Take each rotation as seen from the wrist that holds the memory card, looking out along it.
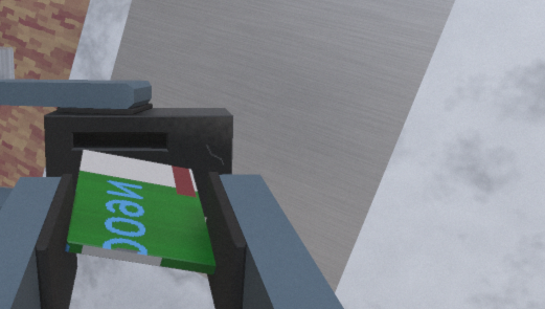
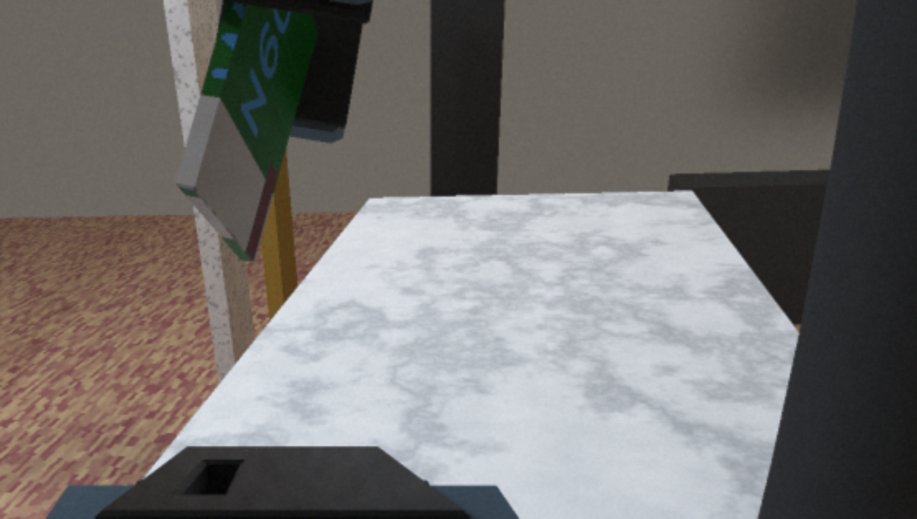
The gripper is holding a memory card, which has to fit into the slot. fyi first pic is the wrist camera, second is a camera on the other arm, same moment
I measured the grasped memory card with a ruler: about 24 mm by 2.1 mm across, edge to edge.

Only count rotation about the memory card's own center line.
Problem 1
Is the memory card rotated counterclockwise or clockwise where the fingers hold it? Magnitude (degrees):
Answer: Clockwise, 13.2°
